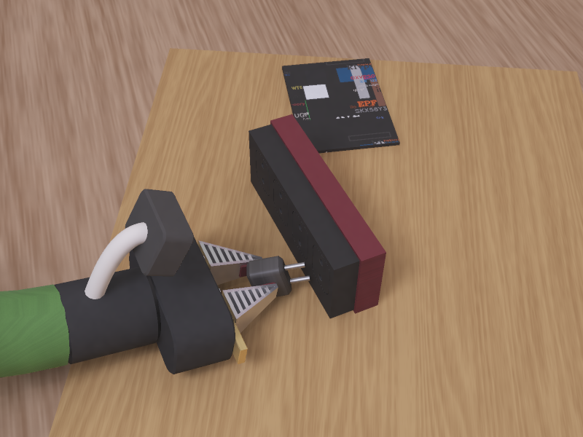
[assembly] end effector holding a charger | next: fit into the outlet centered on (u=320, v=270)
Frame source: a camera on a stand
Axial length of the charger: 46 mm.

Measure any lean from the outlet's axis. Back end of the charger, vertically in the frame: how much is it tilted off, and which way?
10°, up
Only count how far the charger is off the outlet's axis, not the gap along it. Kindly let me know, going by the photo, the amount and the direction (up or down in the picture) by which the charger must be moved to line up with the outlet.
Down, 2 mm
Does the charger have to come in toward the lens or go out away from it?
in
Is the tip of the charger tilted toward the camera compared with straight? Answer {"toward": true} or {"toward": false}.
{"toward": true}
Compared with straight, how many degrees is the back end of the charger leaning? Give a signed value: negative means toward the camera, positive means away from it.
+24°
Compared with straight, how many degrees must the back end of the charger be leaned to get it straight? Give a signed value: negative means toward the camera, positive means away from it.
-24°
